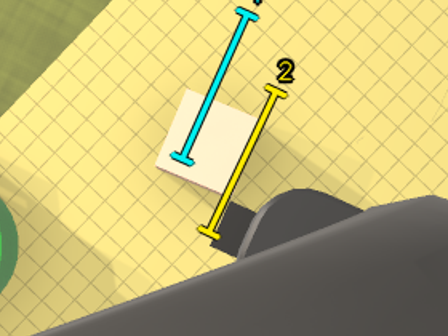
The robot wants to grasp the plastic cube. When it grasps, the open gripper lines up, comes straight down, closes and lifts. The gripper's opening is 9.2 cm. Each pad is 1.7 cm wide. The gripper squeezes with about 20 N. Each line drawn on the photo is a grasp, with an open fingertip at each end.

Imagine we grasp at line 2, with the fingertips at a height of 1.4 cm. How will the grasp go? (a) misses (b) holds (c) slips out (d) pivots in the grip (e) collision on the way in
b
